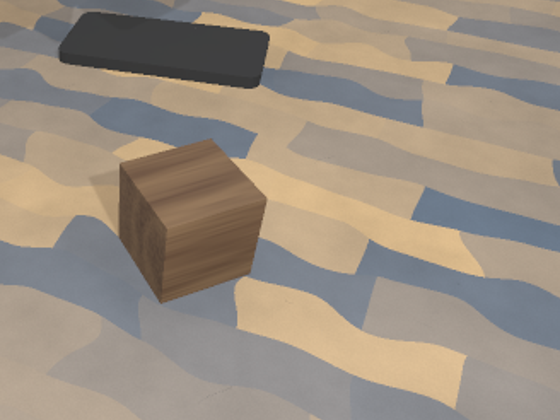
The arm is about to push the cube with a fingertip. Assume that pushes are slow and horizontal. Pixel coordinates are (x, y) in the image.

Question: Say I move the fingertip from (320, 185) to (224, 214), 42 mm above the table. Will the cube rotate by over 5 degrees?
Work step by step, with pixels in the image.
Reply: In the image, it goes mostly left.
The center of mass is at (186, 219). Projected to the push's height, it's at (189, 189).
The push's line passes below the center of mass.
Pushing left, below the center of mass, turns it clockwise.
Answer: Yes
